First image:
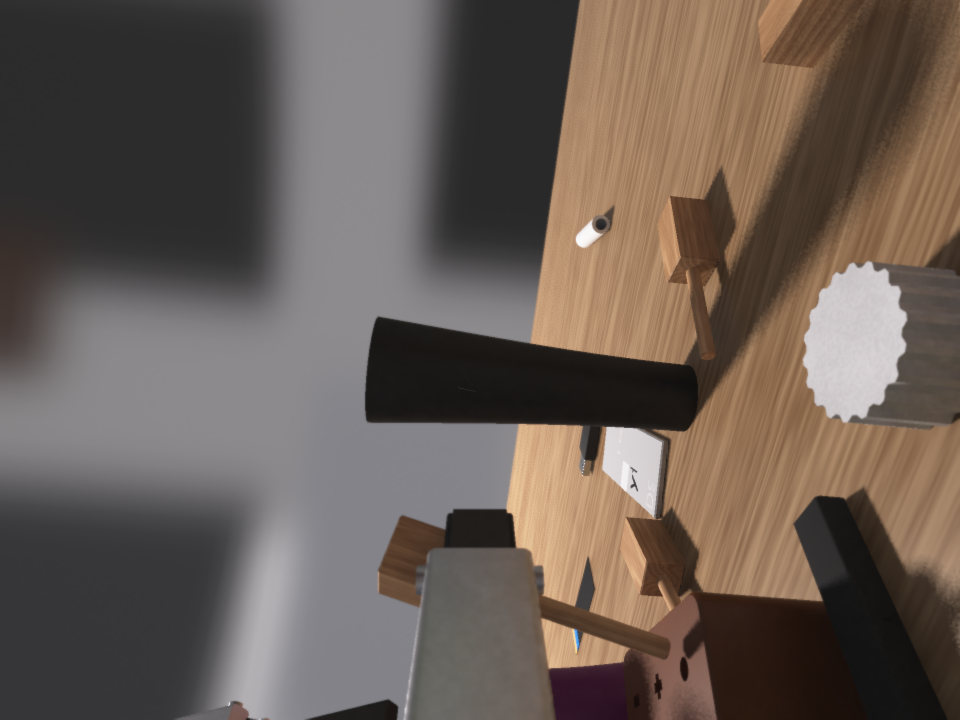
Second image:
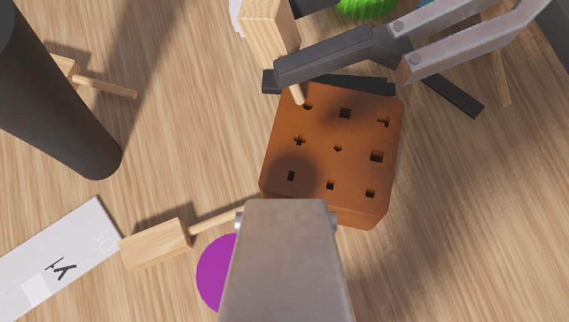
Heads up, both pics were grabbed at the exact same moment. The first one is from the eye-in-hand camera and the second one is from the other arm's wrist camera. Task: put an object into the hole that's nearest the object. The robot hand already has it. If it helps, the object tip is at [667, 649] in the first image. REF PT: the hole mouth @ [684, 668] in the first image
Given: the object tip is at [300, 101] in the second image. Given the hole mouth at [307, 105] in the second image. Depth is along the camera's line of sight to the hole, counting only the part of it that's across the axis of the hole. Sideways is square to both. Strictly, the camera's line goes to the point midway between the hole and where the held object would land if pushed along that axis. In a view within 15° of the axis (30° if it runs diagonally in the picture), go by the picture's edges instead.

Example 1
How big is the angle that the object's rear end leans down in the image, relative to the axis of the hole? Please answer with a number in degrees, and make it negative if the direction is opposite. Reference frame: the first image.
-14.0
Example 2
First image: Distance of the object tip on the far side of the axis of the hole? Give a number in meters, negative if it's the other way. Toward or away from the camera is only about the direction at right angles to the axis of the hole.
0.001
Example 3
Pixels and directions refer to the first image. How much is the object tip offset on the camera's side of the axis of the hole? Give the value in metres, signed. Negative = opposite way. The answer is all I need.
-0.001
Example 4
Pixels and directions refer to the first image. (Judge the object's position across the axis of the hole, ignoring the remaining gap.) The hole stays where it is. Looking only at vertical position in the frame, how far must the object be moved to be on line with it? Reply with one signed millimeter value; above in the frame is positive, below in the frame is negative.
-4 mm
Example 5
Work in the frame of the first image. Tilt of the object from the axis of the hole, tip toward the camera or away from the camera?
toward
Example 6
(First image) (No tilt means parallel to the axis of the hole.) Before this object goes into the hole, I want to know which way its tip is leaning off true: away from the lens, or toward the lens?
Toward the lens
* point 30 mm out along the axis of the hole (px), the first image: [557, 659]
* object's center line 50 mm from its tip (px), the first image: [467, 581]
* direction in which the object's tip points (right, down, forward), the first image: [0.95, 0.30, -0.08]
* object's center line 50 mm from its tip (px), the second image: [274, 37]
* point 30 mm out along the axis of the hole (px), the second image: [310, 75]
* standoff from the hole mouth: 0.003 m
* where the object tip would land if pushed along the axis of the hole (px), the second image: [300, 104]
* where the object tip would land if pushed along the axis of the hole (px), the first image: [681, 650]
